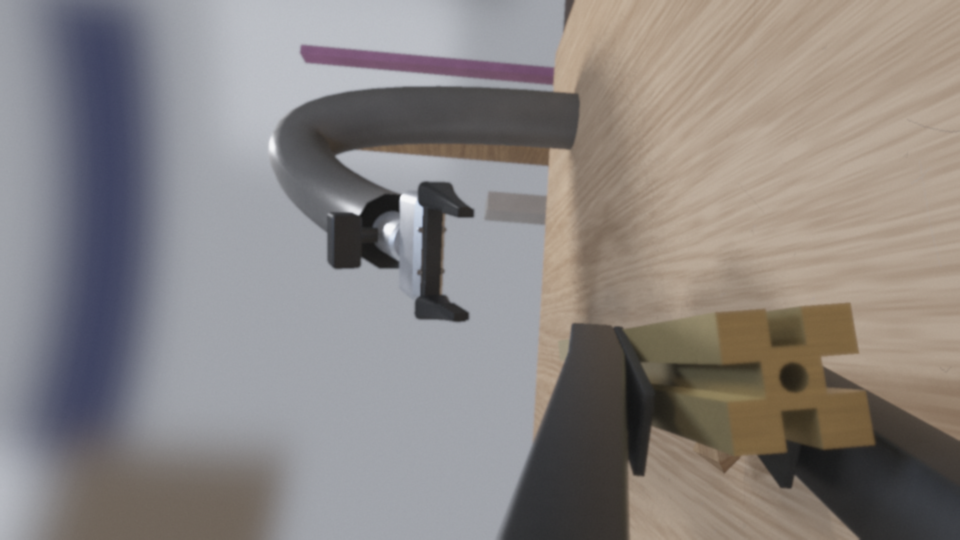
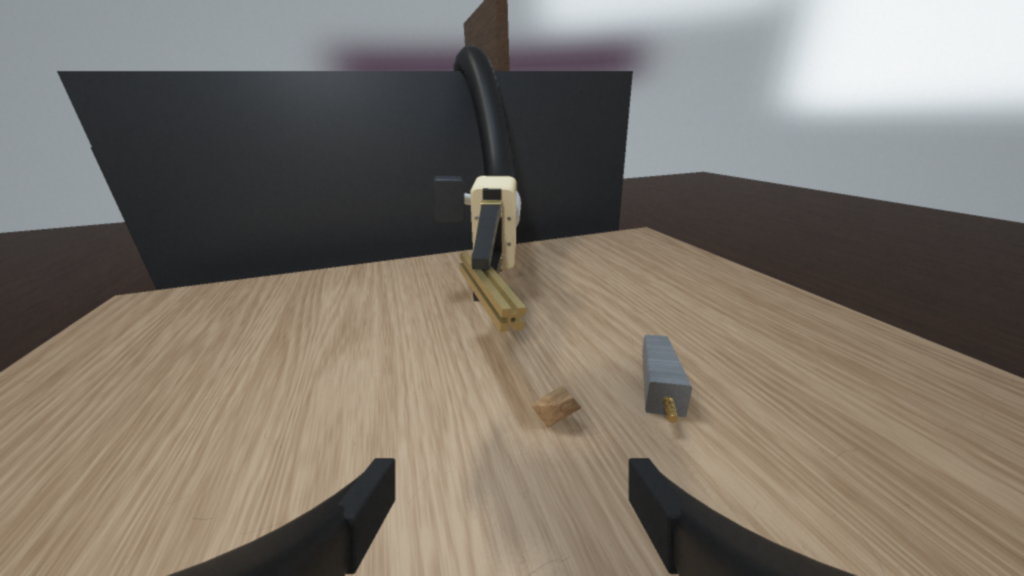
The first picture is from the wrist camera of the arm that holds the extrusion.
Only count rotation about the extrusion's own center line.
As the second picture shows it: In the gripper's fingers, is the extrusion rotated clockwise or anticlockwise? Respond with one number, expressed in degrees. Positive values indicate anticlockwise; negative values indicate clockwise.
-8
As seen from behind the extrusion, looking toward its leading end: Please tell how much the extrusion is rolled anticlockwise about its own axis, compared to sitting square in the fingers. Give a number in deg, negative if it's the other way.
+8
